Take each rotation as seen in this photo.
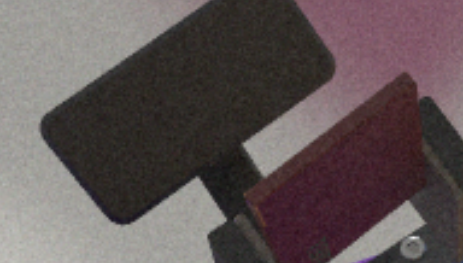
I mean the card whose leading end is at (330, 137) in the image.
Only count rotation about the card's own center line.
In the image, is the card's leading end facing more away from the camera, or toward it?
Toward
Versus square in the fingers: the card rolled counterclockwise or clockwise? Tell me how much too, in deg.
Counterclockwise, 5°
